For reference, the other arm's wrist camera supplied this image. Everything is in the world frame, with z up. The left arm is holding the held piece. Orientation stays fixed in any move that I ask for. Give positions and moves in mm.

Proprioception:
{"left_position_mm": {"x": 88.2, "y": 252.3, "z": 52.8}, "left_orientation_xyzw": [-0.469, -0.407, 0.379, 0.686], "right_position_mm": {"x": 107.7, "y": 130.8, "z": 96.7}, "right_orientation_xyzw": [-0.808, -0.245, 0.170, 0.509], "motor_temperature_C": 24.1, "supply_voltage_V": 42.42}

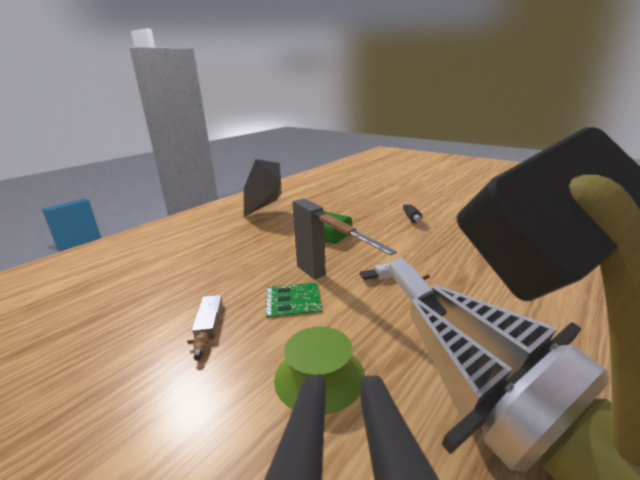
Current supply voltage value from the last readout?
42.42 V

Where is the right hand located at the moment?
{"x": 107.7, "y": 130.8, "z": 96.7}
